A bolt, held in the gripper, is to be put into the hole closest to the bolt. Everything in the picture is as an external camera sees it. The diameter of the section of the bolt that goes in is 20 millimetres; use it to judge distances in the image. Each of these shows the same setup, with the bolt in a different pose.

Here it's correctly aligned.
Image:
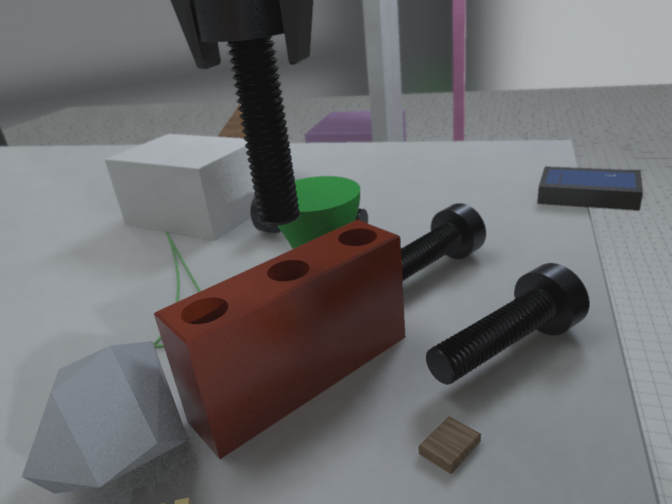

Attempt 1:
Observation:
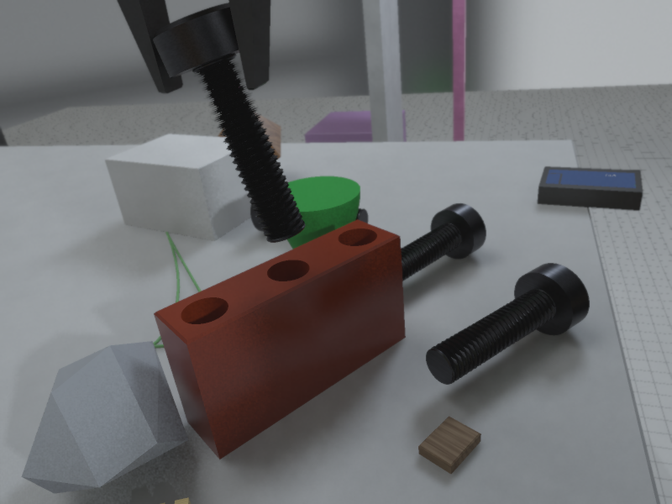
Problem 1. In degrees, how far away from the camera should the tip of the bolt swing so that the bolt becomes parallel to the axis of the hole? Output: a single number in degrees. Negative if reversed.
+7.8

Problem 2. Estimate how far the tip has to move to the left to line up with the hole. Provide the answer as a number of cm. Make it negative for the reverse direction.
+0.20

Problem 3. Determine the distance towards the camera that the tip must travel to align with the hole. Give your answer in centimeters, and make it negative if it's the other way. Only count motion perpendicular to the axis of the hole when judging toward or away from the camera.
-0.59

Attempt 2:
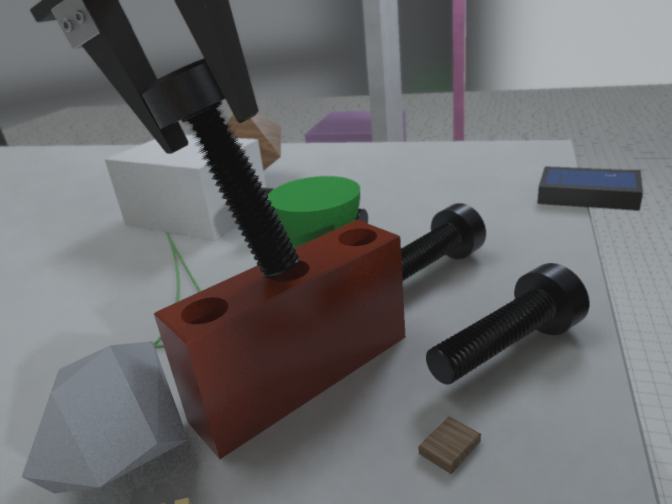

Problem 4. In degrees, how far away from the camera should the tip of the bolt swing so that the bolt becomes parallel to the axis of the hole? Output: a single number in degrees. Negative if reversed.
+10.1

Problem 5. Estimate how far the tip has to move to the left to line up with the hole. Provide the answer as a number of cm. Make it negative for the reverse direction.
-0.30

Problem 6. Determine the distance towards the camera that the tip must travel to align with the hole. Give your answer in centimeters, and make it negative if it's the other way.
-0.54

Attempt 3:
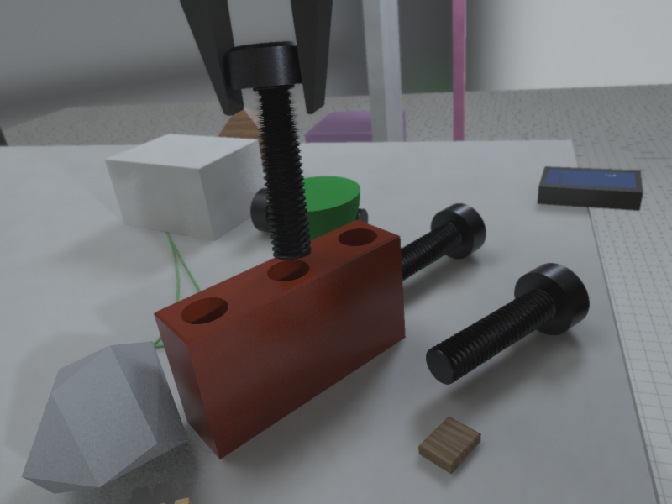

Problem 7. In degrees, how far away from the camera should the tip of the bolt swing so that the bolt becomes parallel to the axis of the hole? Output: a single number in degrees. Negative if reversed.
+10.4

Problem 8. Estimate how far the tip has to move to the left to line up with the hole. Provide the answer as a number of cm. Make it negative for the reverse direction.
+0.32

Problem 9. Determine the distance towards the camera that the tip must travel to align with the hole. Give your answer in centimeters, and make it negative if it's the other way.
+0.56

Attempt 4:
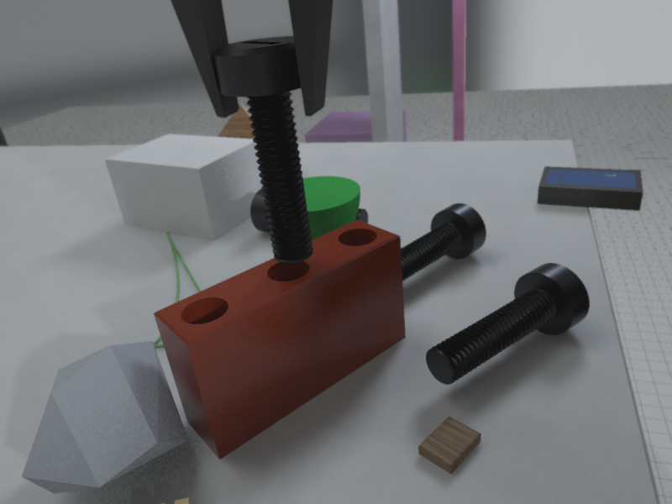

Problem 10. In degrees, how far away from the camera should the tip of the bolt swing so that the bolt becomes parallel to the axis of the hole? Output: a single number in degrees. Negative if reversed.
0.0

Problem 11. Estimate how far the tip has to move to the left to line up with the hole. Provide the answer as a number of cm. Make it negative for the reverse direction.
+0.38

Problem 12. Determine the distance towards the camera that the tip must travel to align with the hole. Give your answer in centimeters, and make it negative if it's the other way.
+0.05

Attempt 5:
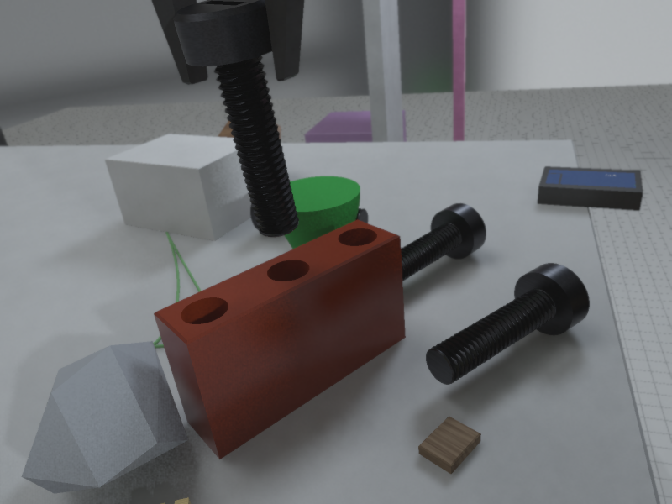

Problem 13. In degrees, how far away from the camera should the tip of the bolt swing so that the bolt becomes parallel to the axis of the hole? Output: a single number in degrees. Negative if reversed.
-5.7

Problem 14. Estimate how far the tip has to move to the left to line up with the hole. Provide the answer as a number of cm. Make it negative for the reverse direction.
-0.10

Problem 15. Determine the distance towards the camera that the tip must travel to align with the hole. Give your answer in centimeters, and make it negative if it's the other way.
-0.19

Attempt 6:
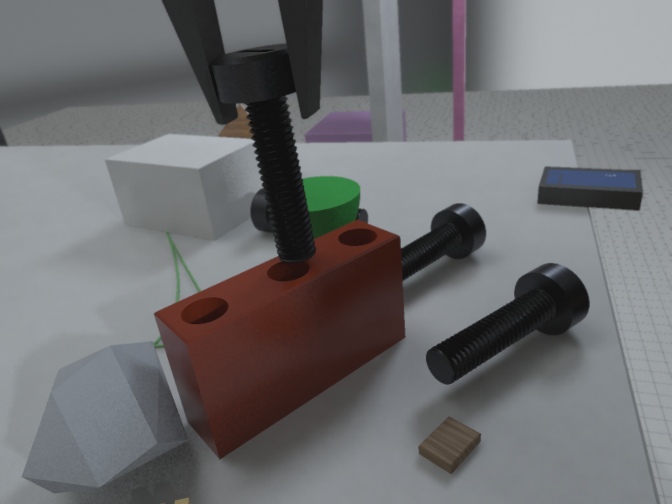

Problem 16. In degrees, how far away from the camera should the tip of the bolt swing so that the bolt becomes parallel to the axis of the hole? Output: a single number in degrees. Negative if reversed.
+1.2

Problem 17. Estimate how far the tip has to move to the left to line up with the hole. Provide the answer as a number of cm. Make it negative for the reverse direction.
+0.56

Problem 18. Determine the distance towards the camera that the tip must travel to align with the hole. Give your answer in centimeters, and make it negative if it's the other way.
+0.72

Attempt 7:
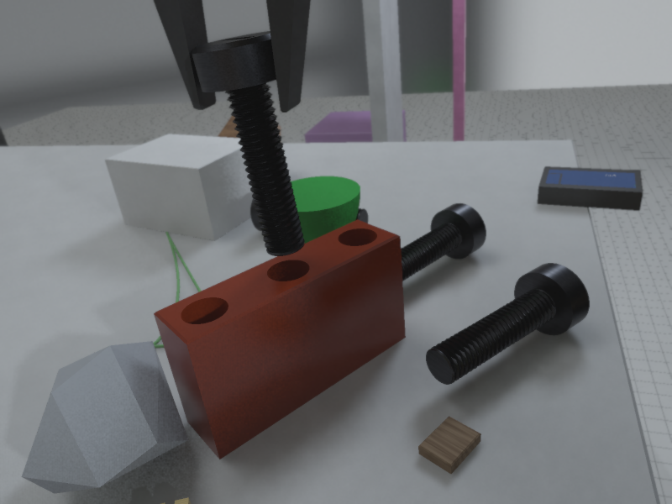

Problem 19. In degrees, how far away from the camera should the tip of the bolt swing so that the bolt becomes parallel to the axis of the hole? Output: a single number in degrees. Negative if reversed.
+2.0

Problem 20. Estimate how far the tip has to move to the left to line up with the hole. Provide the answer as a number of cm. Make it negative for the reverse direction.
+0.06

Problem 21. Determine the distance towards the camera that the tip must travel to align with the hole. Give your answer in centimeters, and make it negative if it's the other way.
+0.51
